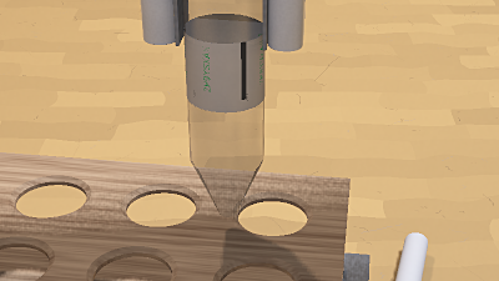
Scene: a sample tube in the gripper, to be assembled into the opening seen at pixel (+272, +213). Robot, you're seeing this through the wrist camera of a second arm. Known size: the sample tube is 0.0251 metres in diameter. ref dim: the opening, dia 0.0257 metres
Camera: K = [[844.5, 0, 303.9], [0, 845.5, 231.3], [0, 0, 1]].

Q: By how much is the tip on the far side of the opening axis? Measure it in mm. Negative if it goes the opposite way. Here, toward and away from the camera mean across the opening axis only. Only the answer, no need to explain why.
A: -8.3
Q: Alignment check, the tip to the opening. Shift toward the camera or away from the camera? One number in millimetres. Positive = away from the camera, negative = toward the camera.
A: 8.3
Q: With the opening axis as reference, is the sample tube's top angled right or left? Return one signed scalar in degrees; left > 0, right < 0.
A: 0.0
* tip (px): (228,212)
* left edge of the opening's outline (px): (237,212)
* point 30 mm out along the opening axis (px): (274,140)
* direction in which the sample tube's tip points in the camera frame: [-0.04, 0.82, 0.57]
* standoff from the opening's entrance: 5.7 mm
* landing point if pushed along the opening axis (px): (228,225)
